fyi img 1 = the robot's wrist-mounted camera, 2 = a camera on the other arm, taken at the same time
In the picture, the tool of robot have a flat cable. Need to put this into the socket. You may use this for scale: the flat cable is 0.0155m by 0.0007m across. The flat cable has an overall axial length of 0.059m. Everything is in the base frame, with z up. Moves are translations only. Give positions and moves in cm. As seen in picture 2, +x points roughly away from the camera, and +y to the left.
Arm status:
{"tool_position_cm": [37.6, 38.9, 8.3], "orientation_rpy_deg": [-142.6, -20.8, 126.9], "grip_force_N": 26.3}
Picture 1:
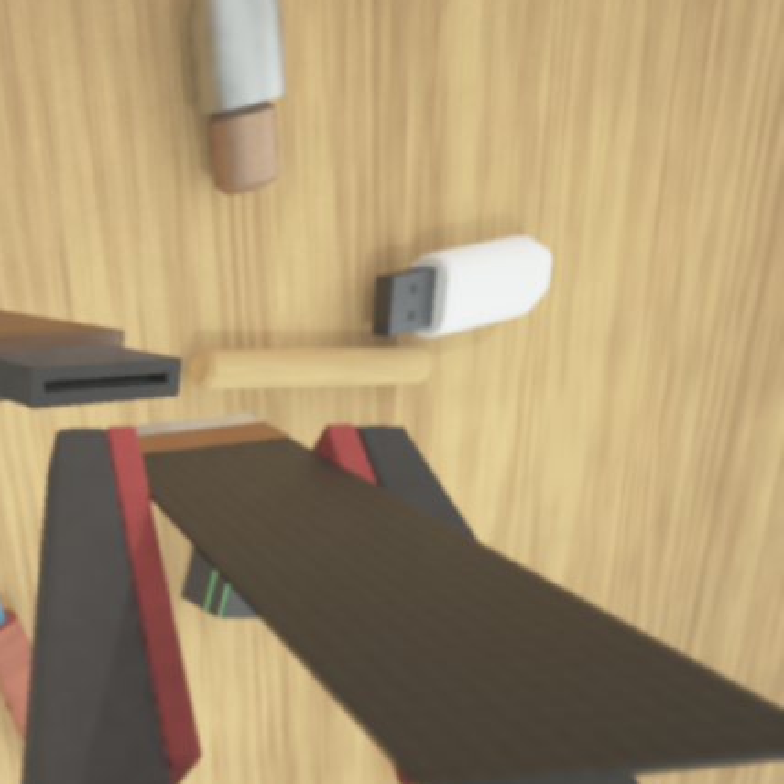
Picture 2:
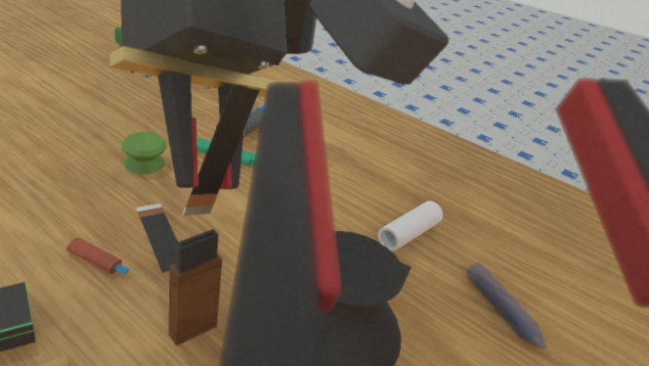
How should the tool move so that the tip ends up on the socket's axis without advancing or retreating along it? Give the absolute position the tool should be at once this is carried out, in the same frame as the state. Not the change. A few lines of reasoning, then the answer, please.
Now at [37.6, 38.9, 8.3]
Move by [-0.2, -0.1, 0.0]
x: 37.6 - 0.2 = 37.4
y: 38.9 - 0.1 = 38.8
z: 8.3 + 0.0 = 8.3
So: [37.4, 38.8, 8.3]
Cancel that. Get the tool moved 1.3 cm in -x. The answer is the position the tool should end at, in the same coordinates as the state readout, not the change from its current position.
[36.3, 38.9, 8.3]
